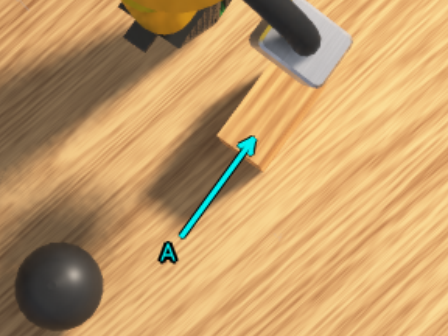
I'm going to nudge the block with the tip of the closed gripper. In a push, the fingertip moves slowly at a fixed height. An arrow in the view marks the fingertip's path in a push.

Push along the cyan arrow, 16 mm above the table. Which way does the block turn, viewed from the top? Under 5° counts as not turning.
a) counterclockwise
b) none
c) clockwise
b
